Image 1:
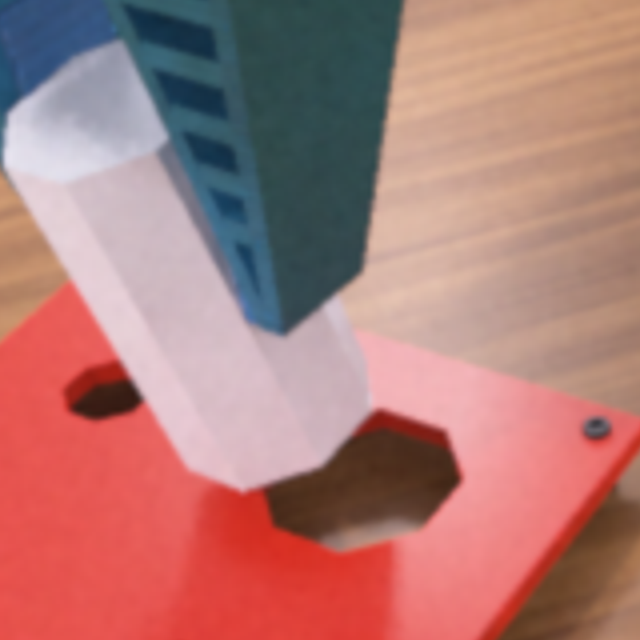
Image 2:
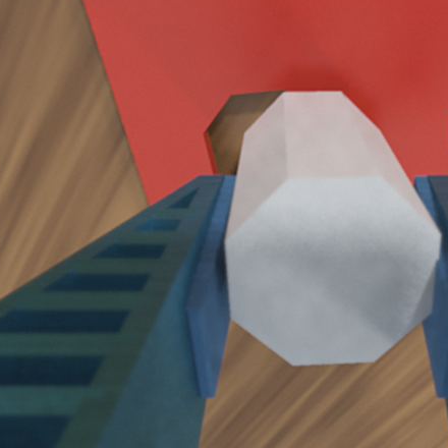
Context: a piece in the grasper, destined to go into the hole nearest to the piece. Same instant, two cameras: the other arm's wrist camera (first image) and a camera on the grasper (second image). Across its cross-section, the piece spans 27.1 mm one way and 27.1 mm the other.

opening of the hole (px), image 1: [361, 477]
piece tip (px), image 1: [278, 412]
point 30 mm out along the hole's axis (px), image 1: [323, 303]
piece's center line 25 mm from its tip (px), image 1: [202, 272]
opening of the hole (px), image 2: [269, 151]
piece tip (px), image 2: [312, 158]
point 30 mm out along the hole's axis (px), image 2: [245, 223]
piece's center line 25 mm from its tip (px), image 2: [320, 203]
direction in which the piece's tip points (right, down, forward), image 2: [-0.07, -0.41, 0.91]
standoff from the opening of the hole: 9.5 mm
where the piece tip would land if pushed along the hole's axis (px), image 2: [316, 139]
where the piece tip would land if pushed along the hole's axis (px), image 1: [291, 464]

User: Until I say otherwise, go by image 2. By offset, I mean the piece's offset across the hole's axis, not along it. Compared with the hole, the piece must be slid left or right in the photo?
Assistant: Left

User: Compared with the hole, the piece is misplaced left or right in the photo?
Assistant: Right

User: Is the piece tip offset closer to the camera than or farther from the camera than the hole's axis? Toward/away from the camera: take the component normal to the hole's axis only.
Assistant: closer

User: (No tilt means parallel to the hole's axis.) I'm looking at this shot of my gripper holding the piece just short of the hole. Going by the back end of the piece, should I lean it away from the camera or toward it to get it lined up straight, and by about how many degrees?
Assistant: Away from the camera, 10.2°

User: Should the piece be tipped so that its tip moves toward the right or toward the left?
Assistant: Its tip should move toward the right.
